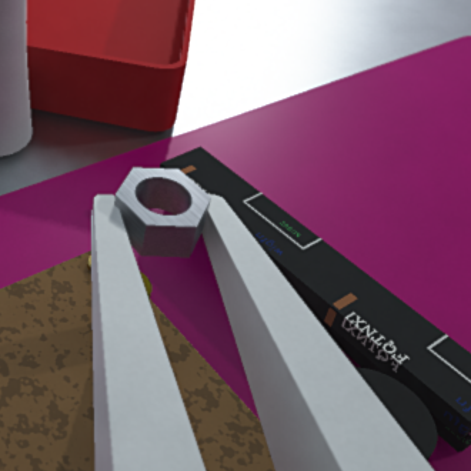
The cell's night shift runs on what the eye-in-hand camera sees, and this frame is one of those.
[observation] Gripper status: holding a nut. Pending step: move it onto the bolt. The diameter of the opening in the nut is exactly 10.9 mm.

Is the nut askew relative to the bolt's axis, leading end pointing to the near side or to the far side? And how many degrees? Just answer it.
0°
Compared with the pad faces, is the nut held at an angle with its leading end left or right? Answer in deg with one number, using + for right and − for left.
0
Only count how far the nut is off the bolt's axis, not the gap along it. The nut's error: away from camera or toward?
Toward the camera.
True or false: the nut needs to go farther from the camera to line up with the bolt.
True
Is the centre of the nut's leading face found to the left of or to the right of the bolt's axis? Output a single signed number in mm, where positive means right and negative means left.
+3.3
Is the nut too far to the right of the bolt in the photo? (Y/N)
Y
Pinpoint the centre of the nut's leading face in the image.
[157, 227]
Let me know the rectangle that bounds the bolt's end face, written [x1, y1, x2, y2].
[109, 267, 151, 299]
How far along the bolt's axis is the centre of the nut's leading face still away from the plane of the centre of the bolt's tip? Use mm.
26.9 mm
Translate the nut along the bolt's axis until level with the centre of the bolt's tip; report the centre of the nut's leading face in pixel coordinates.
[140, 315]
